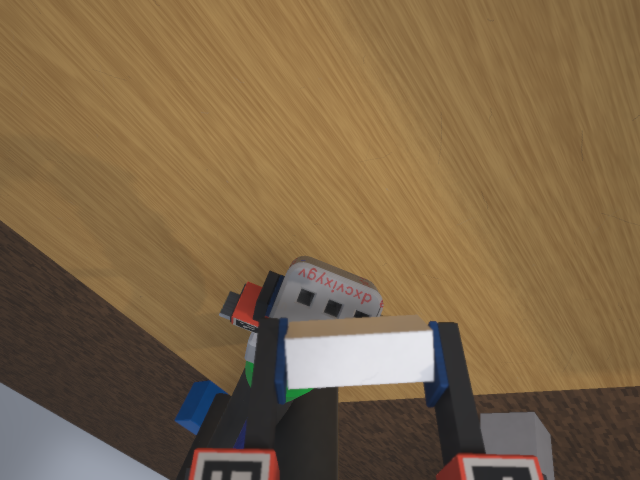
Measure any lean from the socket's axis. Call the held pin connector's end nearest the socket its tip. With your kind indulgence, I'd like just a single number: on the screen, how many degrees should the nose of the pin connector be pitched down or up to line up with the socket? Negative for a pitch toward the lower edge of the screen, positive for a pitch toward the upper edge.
+2°
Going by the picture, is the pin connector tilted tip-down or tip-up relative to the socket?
tip-down
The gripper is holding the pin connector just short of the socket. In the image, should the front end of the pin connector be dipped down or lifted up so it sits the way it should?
up
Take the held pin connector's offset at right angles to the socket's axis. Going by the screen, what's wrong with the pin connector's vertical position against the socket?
It's high
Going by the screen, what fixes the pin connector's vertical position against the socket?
Bring it lower
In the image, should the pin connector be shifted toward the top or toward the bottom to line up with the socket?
Toward the bottom
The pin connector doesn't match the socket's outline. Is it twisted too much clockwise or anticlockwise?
anticlockwise
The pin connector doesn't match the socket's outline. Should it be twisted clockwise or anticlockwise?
clockwise
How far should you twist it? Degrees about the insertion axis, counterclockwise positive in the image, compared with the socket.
-25
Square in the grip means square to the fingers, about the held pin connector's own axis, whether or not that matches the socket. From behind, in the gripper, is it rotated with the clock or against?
against
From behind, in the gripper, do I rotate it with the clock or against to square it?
with
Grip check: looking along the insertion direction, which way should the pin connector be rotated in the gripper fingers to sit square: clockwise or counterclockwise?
Clockwise
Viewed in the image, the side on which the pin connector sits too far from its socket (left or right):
Right
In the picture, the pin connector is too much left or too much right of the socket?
Too much right
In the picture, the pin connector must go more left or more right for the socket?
More left
